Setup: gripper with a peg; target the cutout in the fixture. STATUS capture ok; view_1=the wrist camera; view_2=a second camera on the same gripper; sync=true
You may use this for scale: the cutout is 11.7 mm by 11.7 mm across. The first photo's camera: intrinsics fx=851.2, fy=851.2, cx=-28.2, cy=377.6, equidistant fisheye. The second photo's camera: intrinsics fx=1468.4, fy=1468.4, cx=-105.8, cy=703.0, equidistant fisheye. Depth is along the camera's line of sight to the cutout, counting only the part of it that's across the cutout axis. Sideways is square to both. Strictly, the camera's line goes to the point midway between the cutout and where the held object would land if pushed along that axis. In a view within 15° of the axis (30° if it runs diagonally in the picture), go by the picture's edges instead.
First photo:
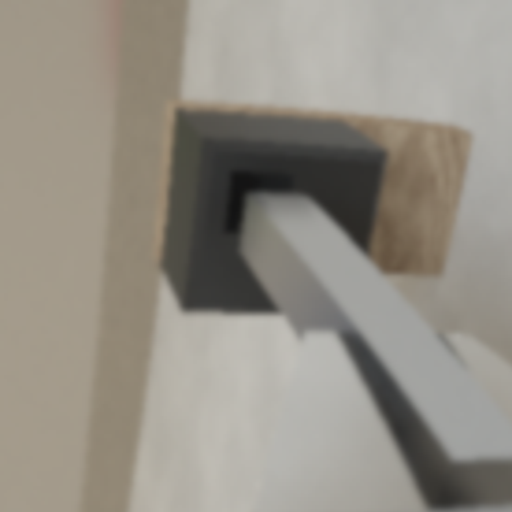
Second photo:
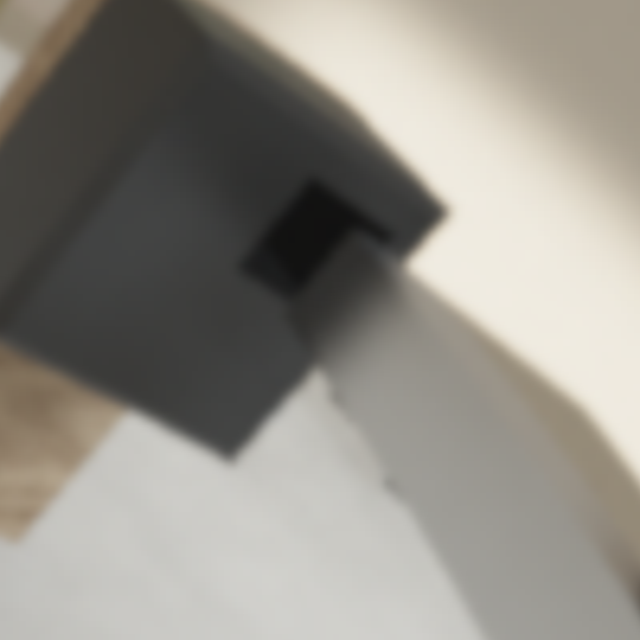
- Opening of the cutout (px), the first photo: (258, 203)
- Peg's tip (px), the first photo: (273, 223)
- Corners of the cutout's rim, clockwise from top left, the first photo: (231, 170), (294, 174), (284, 236), (223, 233)
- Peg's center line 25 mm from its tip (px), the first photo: (326, 290)
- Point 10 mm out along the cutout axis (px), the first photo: (276, 224)
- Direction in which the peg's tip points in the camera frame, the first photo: [0.00, -0.52, 0.85]
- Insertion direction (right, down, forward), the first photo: [0.00, -0.52, 0.85]
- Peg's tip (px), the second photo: (357, 298)
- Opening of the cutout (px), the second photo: (316, 250)
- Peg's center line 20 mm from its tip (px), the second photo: (450, 428)
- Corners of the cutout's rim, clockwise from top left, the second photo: (312, 174), (395, 234), (319, 322), (234, 268)
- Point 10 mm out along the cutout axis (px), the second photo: (356, 305)
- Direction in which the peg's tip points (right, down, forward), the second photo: [-0.14, -0.71, 0.69]
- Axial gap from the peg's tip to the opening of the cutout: 9.4 mm
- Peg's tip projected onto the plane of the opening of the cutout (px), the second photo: (319, 247)
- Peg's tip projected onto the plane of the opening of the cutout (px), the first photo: (256, 203)
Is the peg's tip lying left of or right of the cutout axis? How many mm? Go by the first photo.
0.5 mm left
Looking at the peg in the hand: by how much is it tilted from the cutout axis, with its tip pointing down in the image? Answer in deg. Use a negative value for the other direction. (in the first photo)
0
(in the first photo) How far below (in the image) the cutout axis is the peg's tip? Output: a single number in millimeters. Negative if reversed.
0.0
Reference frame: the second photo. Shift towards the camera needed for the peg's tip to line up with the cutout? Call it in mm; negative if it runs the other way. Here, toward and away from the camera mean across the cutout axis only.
-0.1
